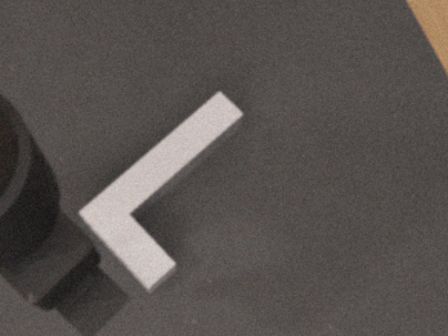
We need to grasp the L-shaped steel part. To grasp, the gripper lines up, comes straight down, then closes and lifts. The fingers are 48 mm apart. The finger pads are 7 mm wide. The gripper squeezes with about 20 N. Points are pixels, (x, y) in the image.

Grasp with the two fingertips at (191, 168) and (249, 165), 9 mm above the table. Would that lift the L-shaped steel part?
No.
